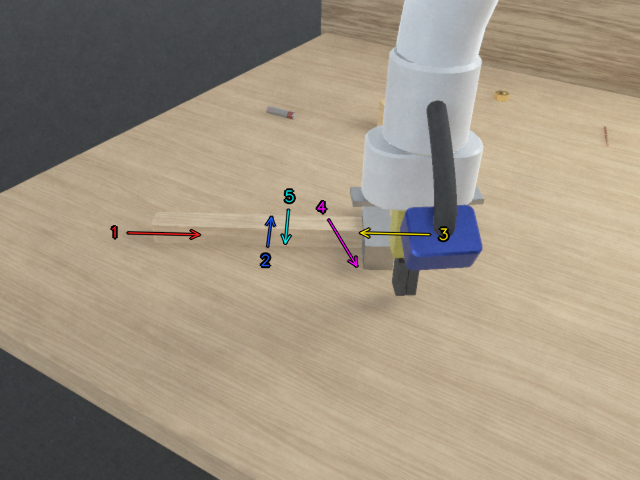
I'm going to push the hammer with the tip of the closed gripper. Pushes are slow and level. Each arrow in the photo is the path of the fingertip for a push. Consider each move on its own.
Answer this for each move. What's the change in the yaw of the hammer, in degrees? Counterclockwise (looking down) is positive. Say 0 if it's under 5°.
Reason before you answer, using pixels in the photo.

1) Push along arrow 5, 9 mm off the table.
Center of mass: (362, 231)
Path: (288, 210) to (285, 243)
Looking along the push, its line passes 78 mm right of the center of mass.
Pushing on the right turns it counterclockwise.
Answer: 27

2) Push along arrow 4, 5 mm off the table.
Center of mass: (362, 231)
Path: (328, 219) to (356, 265)
Looking along the push, its line passes 22 mm right of the center of mass.
Pushing on the right turns it counterclockwise.
Answer: 69
